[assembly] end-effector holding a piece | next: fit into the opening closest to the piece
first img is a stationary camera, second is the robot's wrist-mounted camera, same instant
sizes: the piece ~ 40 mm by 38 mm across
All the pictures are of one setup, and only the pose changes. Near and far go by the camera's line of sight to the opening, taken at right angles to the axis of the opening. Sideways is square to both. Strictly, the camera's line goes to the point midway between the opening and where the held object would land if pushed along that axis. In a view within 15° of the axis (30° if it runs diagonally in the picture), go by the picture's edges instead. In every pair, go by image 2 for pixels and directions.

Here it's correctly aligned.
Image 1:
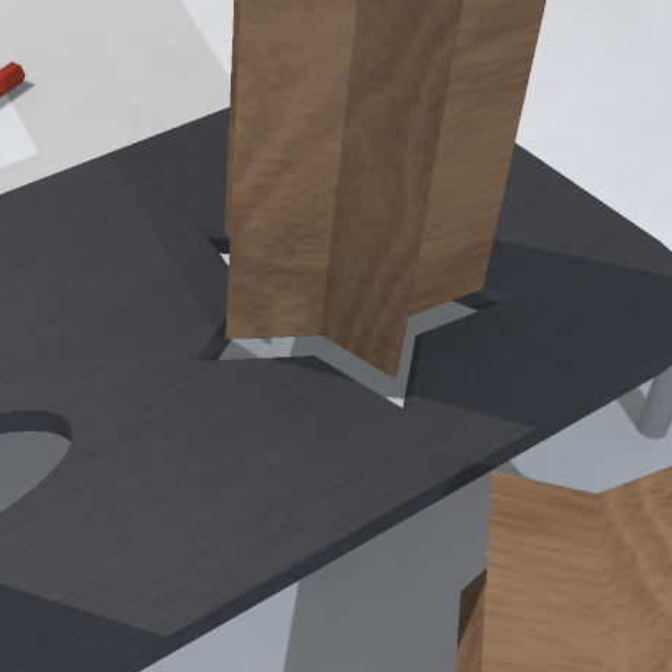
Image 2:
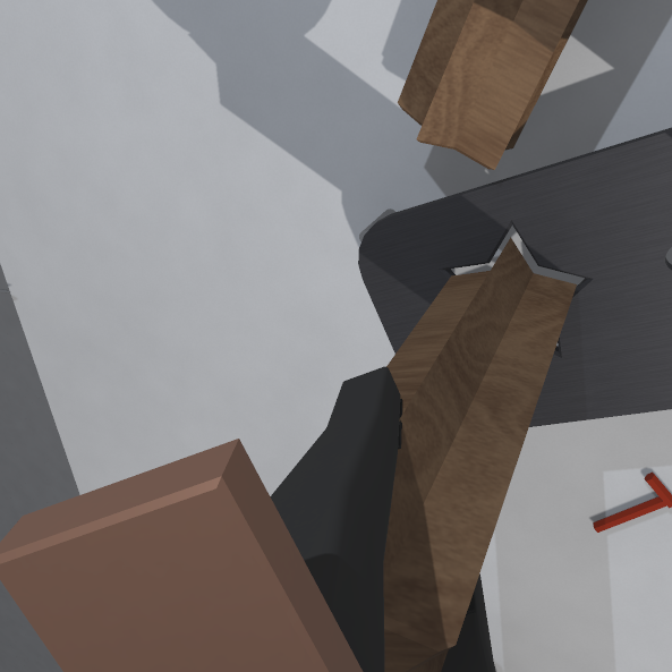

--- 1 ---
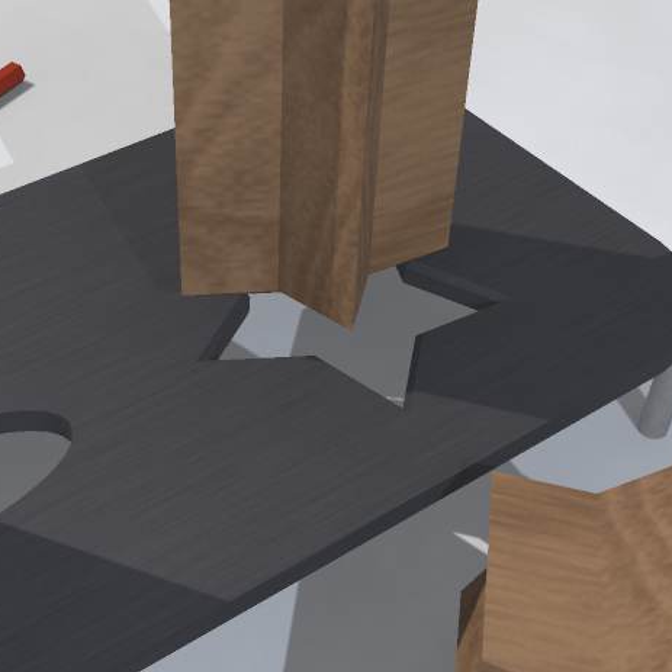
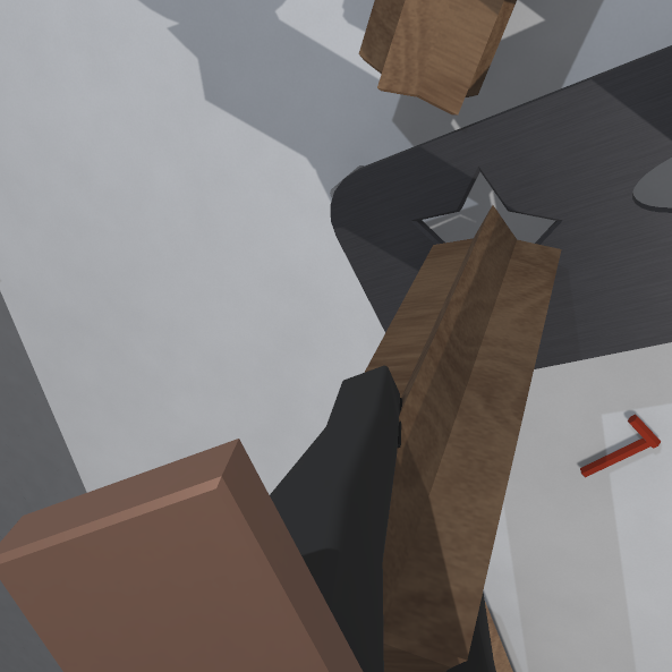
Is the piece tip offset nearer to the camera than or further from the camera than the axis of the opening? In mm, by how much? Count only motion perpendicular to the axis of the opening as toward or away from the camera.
further, 2 mm

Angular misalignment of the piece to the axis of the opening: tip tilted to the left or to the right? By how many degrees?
left, 3°

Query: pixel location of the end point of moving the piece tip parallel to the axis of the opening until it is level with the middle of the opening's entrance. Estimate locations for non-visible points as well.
(500, 256)
